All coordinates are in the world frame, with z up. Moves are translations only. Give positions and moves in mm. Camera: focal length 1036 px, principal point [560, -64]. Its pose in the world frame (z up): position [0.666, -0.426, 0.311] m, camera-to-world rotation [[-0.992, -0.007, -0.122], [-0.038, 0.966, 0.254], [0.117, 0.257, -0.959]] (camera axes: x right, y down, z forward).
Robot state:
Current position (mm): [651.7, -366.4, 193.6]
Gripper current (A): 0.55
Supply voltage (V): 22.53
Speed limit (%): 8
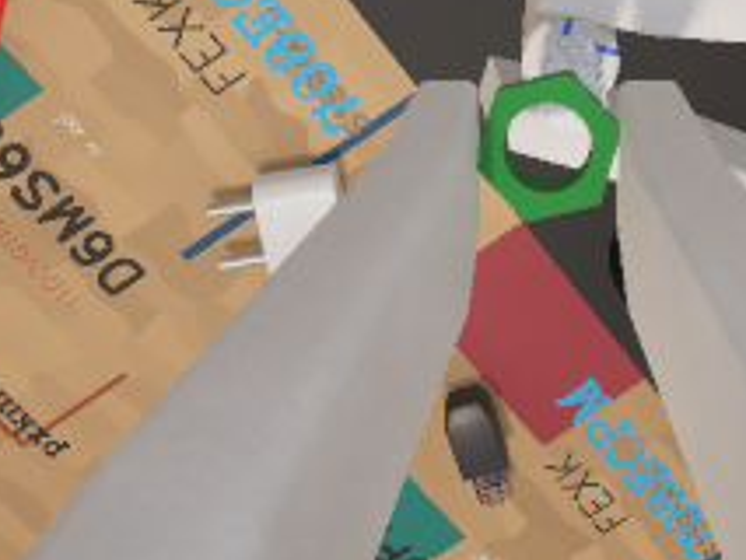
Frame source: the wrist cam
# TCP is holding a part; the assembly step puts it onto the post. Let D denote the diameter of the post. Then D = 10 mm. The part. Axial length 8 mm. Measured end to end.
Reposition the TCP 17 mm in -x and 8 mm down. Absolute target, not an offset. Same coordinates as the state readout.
[634.7, -366.4, 185.6]
